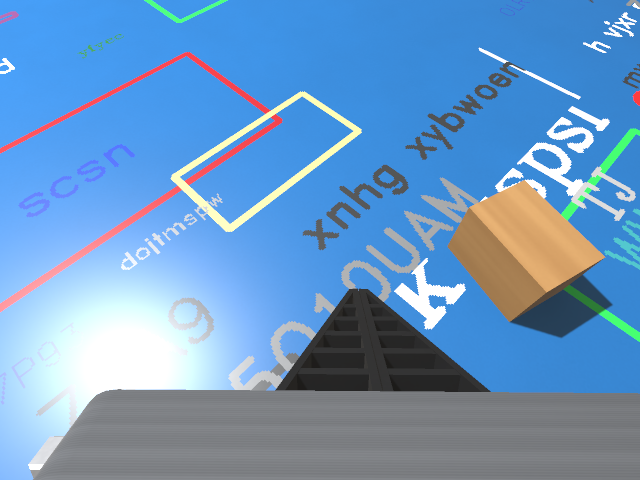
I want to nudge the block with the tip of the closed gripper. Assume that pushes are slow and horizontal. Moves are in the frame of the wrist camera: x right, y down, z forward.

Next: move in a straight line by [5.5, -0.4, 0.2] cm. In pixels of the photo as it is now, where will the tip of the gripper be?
[550, 293]

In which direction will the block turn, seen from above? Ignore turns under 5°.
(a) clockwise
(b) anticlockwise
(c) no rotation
b
